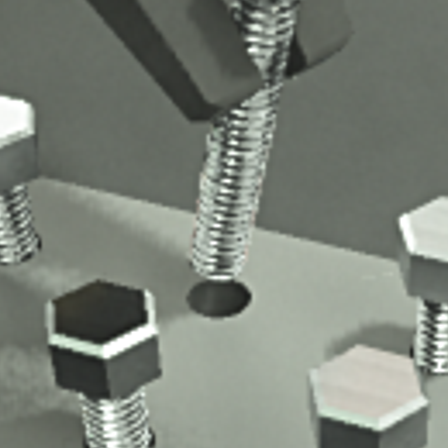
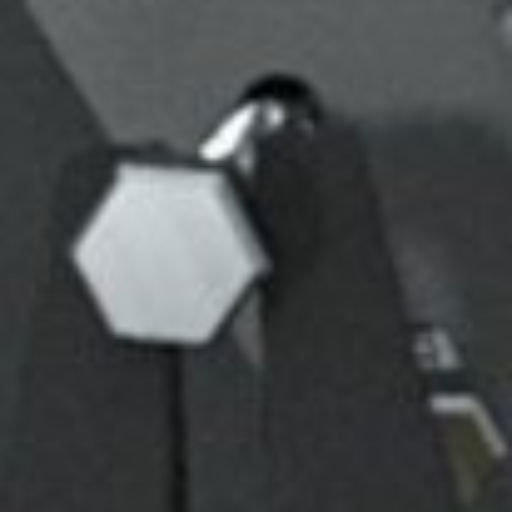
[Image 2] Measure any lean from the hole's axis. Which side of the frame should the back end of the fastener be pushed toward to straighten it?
Right
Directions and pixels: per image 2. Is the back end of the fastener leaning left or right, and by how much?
Left, 8°
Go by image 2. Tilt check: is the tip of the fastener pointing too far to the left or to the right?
right
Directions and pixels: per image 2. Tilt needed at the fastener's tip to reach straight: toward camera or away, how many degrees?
Toward, 9°
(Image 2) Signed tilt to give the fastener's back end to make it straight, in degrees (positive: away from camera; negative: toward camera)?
+9°
